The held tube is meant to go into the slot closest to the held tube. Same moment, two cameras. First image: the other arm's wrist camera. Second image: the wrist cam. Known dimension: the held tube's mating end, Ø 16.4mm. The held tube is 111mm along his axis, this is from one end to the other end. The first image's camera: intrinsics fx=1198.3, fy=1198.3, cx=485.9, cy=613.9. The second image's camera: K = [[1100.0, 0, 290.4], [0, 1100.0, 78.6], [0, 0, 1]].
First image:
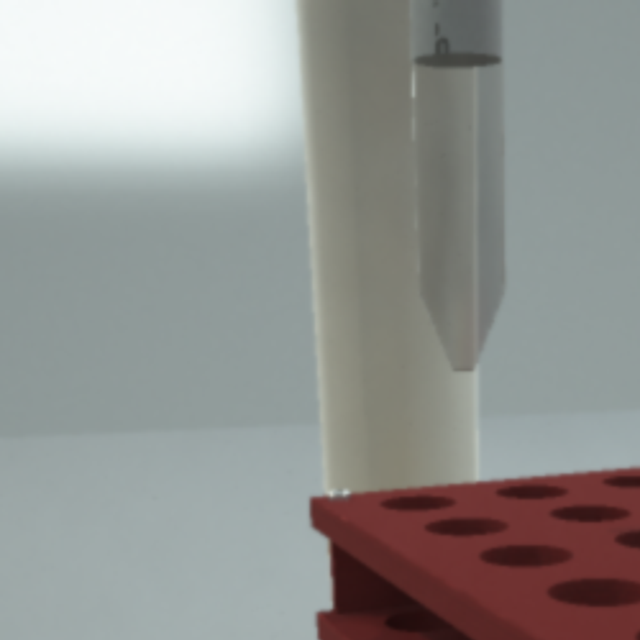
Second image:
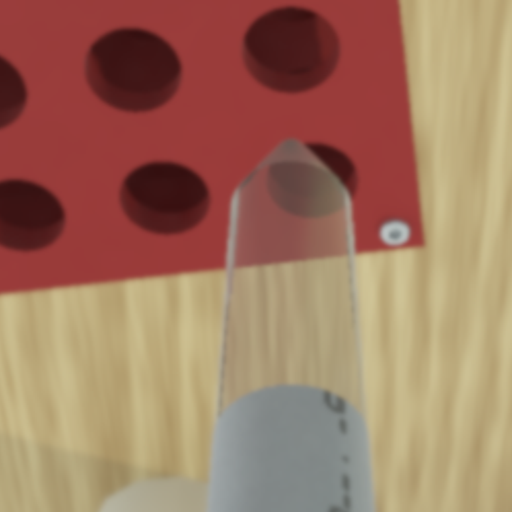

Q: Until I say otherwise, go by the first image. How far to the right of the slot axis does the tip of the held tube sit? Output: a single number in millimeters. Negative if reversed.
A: 0
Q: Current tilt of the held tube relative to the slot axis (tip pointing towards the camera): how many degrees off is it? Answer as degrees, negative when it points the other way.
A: 0
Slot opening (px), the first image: [466, 526]
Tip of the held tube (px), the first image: [463, 370]
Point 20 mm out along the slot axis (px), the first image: [464, 426]
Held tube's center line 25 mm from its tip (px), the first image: [460, 234]
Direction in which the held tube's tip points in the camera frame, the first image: [0.01, 0.96, 0.28]
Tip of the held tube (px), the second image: [291, 150]
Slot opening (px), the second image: [290, 50]
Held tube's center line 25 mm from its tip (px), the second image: [291, 258]
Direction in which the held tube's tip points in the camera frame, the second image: [0.00, -0.50, 0.86]
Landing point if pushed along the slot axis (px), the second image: [290, 51]
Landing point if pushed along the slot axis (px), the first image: [466, 526]
